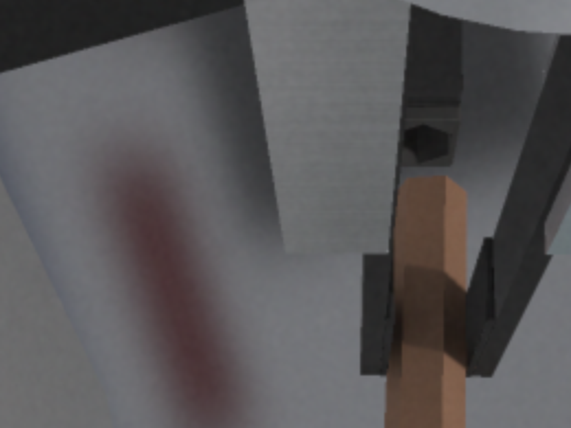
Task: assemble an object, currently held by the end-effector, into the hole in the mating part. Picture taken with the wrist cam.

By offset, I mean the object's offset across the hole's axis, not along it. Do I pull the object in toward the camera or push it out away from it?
Push it out away from the camera, 15.7 mm.

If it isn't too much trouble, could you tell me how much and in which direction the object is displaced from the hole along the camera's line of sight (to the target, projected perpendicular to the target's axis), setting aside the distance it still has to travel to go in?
15.7 mm toward the camera

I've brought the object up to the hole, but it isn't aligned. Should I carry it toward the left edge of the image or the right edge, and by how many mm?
The left edge, 2.0 mm

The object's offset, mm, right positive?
2.0 mm

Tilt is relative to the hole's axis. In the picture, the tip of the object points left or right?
right

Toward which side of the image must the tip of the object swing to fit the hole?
Left

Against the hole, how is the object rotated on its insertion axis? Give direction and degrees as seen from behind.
Clockwise 20°
